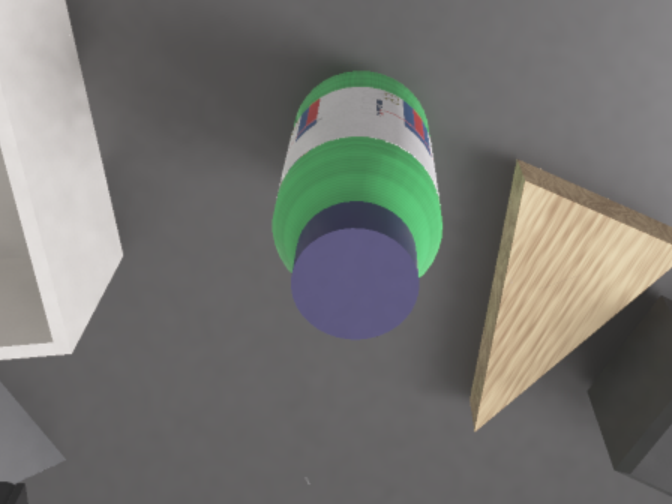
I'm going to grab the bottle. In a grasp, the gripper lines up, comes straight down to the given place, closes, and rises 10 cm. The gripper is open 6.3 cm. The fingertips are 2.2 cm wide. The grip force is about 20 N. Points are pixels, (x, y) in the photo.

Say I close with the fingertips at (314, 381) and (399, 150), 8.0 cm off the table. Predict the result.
It's held firmly, and lifts cleanly.
